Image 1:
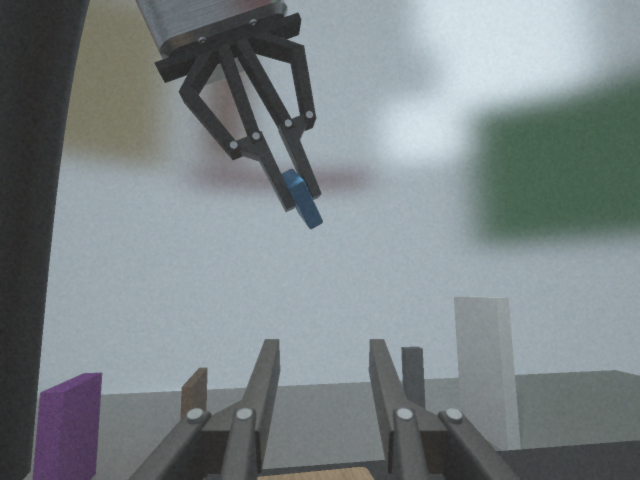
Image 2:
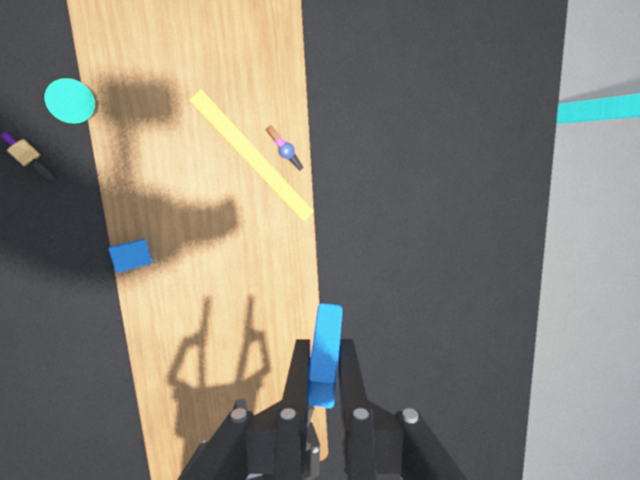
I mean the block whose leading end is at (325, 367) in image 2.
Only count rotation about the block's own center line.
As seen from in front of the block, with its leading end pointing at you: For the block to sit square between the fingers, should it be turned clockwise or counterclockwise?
clockwise
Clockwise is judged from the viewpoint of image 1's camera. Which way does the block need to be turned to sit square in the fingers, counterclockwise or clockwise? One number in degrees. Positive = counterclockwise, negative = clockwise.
-6
